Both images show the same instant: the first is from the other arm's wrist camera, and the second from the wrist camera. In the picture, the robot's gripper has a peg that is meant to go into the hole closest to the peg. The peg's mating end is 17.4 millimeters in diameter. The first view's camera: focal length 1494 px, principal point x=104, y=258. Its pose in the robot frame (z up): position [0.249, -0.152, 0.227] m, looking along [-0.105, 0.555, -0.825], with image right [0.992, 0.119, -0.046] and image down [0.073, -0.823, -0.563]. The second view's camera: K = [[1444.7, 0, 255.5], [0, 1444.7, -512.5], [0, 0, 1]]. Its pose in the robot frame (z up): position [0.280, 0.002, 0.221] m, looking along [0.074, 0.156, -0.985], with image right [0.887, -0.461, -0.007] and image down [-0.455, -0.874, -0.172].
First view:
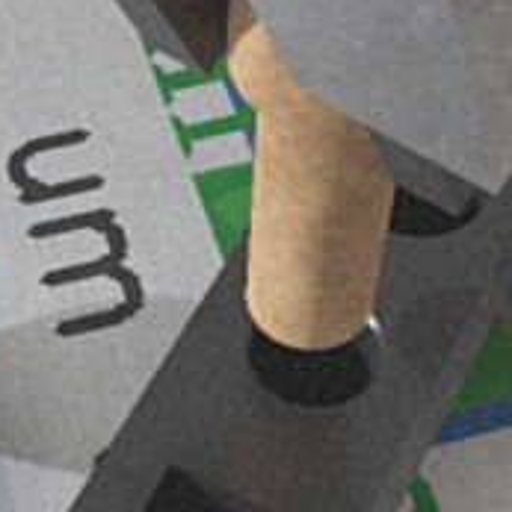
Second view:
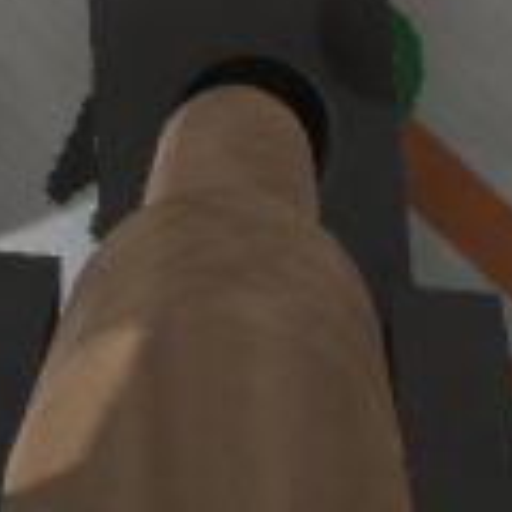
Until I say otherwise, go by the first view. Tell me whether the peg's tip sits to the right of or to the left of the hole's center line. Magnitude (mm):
1.7 mm left
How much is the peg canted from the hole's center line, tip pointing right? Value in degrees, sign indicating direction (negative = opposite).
0
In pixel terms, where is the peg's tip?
x=309, y=295
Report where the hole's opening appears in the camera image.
x=315, y=348
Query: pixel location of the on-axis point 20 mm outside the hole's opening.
x=325, y=272
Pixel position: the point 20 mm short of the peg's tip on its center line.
x=320, y=211
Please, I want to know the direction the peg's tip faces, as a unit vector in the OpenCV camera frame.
[0.05, 0.56, 0.82]
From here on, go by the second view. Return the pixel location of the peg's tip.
x=234, y=169
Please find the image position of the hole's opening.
x=252, y=139
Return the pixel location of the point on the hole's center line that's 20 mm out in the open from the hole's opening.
x=251, y=191
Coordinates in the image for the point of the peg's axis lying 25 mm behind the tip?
x=227, y=247
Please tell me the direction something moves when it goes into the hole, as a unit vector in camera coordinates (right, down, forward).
[0.01, 0.17, 0.99]
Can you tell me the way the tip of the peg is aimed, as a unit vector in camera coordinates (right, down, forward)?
[0.01, 0.17, 0.99]
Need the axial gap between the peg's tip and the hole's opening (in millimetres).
12.3
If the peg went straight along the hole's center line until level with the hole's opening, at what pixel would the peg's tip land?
x=236, y=138
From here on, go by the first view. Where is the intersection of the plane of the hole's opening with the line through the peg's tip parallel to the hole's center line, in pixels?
x=304, y=341
